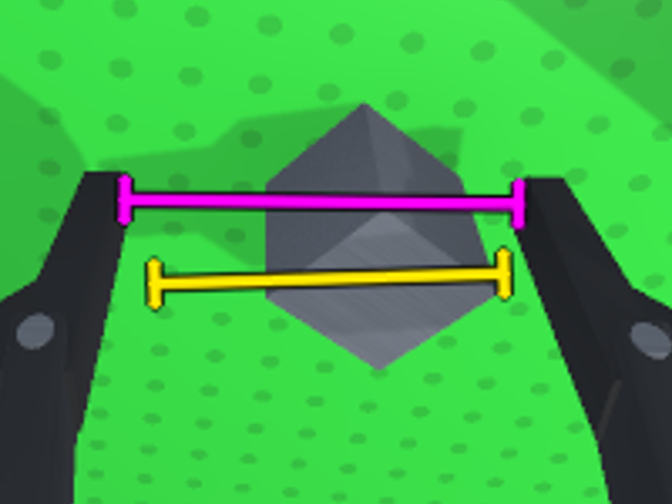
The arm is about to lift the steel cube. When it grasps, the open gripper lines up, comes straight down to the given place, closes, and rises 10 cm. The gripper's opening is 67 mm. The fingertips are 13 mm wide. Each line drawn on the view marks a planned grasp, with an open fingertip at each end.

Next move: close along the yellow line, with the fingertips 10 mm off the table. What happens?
A finger catches its edge, and pushes it aside.
